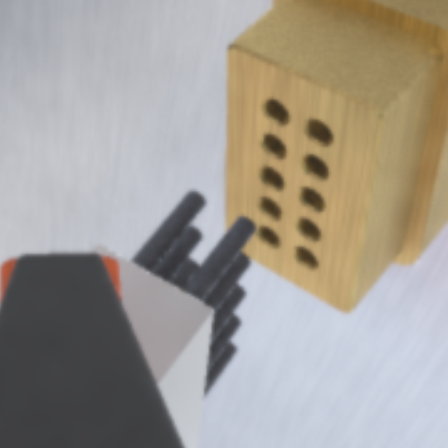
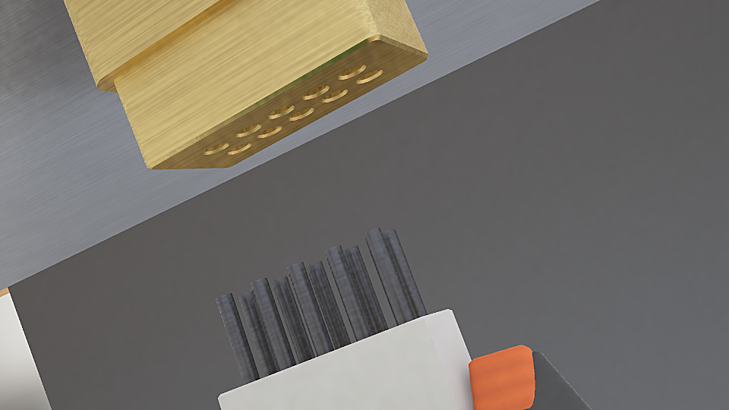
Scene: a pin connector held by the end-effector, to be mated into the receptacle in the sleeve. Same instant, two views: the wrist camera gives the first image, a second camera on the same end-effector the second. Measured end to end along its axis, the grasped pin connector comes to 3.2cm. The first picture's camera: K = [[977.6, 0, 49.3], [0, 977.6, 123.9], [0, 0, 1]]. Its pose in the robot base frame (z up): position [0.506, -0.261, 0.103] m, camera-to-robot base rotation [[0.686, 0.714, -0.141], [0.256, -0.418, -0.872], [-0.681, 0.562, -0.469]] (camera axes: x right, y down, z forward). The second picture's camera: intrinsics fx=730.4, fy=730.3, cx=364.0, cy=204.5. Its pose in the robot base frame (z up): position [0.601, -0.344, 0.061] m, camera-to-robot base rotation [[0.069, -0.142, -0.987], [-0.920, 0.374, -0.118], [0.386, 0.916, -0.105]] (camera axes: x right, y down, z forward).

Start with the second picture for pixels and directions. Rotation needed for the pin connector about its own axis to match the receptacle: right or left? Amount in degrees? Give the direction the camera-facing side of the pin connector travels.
left, 4.3 degrees

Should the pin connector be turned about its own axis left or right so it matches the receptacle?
left

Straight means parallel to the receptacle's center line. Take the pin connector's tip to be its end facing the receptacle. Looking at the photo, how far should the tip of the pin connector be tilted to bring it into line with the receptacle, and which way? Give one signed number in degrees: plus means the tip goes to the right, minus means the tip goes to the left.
-2.5°

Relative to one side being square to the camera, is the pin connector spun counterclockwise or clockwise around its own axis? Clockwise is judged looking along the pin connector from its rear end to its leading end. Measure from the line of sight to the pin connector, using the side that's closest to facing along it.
counterclockwise

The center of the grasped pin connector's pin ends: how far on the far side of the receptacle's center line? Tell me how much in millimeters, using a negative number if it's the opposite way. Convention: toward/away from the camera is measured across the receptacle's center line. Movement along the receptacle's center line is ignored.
-0.2

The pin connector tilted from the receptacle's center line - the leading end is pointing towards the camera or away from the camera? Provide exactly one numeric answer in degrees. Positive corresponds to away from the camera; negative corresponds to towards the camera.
4.9

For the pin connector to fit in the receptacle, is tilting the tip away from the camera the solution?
No

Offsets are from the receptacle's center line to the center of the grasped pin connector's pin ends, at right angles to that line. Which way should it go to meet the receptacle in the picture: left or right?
Right

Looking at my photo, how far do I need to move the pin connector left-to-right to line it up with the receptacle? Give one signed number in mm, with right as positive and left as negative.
+5.4 mm
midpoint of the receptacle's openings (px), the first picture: [291, 188]
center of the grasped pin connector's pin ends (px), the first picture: [214, 277]
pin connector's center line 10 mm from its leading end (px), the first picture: [156, 351]
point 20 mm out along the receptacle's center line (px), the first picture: [177, 307]
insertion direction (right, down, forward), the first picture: [0.68, -0.56, 0.47]
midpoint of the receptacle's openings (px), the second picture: [291, 113]
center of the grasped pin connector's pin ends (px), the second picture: [304, 264]
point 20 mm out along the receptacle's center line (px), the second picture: [354, 265]
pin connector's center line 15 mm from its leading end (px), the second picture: [348, 387]
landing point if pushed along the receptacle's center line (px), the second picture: [249, 129]
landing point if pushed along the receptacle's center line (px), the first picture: [315, 170]
